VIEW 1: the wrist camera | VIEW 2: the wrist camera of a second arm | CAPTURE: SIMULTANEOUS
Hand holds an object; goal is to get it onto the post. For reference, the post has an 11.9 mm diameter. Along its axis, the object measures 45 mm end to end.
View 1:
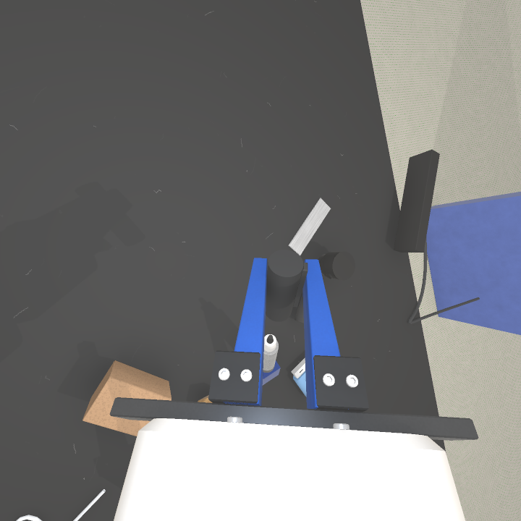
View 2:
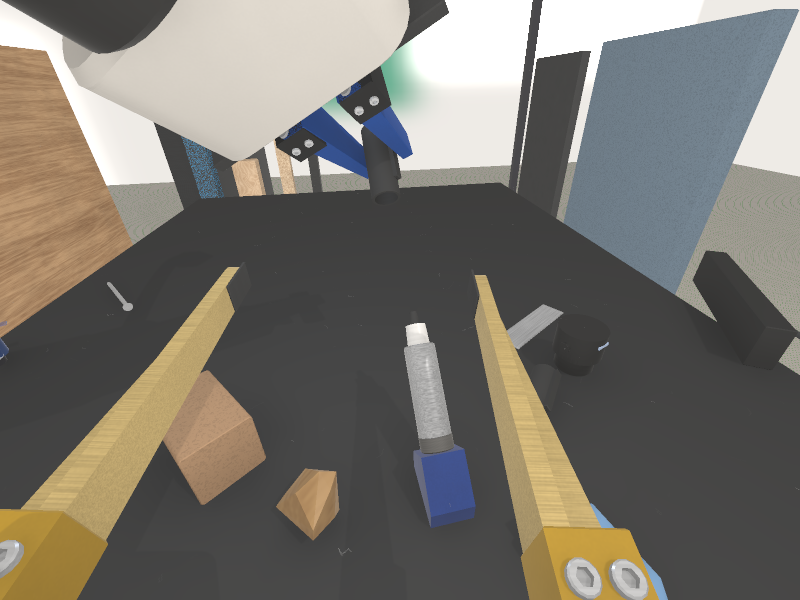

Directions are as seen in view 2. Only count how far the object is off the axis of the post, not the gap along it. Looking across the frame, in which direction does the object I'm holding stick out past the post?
To the left.
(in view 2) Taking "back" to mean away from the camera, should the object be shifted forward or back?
back
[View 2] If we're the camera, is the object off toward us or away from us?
toward us
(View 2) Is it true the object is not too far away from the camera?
Yes
